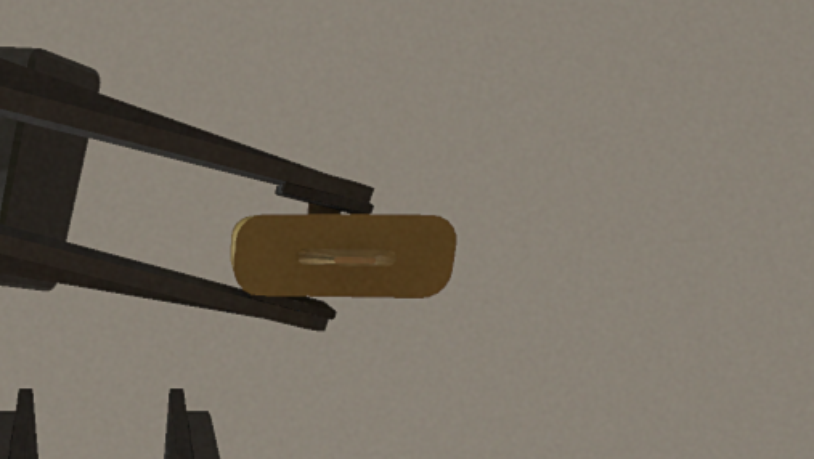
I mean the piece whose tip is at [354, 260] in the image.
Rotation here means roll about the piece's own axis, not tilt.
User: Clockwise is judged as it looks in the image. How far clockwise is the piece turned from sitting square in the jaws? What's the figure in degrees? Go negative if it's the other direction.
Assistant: -14
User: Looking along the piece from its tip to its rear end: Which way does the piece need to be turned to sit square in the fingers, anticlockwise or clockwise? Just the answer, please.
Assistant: clockwise
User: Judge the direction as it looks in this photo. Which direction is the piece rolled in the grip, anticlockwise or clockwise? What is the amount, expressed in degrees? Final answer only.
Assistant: 14° anticlockwise
